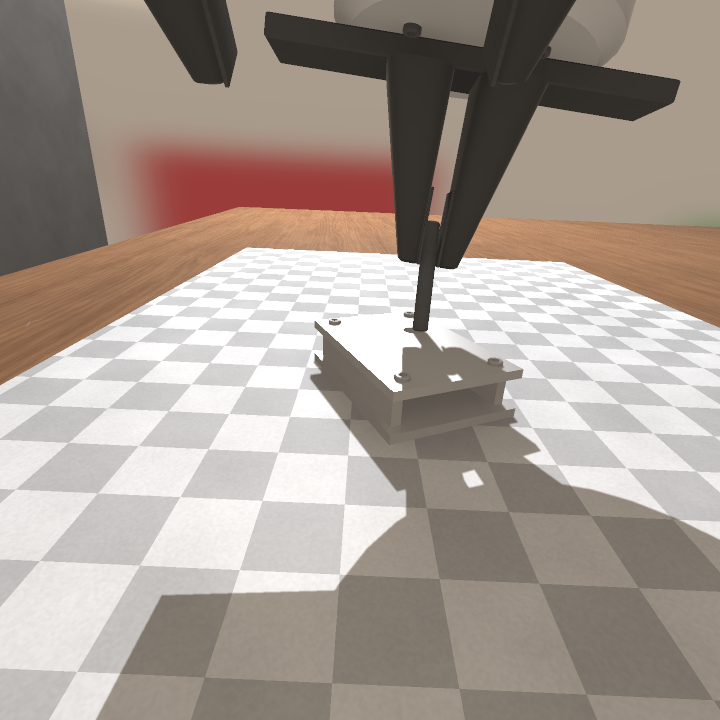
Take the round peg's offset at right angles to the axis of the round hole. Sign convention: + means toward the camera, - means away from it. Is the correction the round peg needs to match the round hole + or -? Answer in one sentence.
The correction is -.

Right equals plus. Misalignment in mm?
2.5 mm

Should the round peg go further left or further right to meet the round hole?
left

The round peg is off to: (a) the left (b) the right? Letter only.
b

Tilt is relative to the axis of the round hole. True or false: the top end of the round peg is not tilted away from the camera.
False

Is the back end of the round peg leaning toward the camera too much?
No
